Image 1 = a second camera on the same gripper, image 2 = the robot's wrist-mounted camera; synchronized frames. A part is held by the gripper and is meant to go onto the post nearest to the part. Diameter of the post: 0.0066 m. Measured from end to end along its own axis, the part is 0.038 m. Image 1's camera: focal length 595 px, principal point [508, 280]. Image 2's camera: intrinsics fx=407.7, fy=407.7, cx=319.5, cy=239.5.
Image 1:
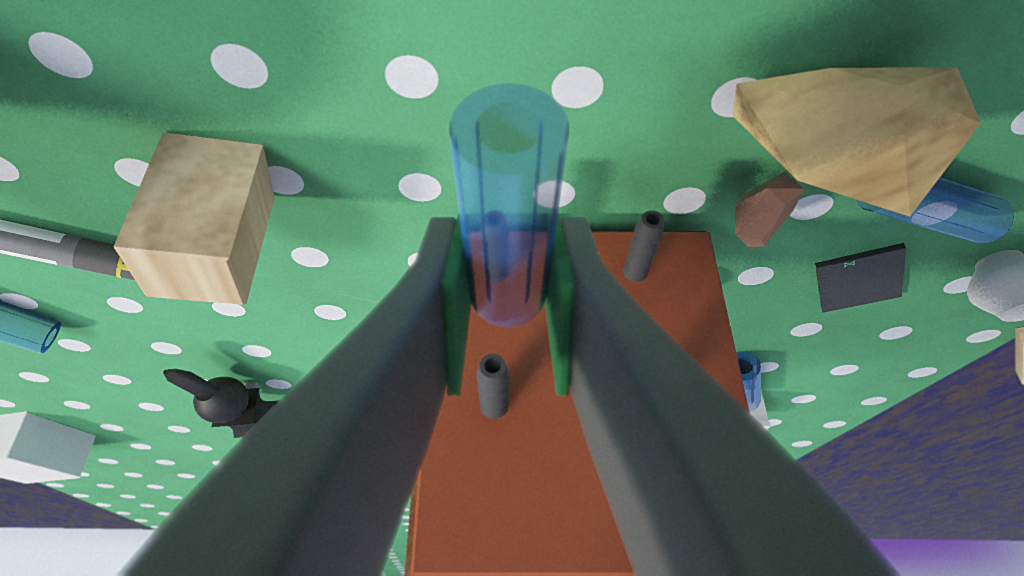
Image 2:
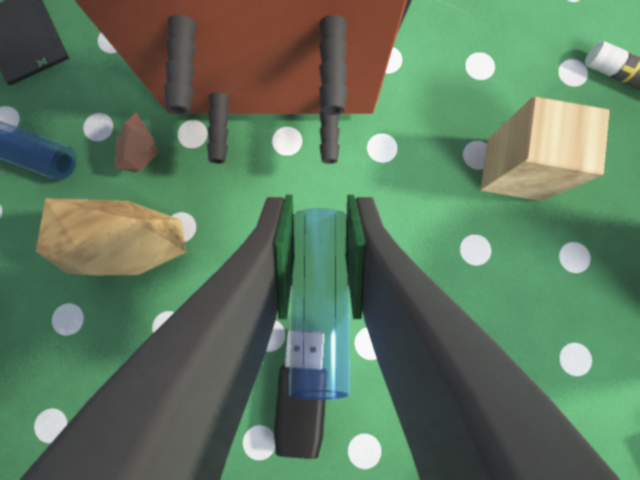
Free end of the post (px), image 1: [492, 365]
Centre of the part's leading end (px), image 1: [508, 292]
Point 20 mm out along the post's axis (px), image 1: [490, 316]
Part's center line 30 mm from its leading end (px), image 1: [508, 177]
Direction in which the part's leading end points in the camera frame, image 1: [0.00, 0.46, 0.89]
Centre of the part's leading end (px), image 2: [320, 215]
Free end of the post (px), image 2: [333, 110]
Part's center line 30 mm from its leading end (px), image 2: [319, 352]
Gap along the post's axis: 24 mm
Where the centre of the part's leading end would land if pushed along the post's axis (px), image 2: [320, 114]
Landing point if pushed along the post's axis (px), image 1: [507, 354]

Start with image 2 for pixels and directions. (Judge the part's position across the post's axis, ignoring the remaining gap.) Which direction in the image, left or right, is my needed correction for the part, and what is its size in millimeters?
Right, 3 mm

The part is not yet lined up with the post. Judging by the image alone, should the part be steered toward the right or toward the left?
Toward the right

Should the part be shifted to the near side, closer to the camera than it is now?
Yes

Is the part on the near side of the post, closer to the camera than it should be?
No

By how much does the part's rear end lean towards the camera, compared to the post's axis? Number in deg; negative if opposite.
4
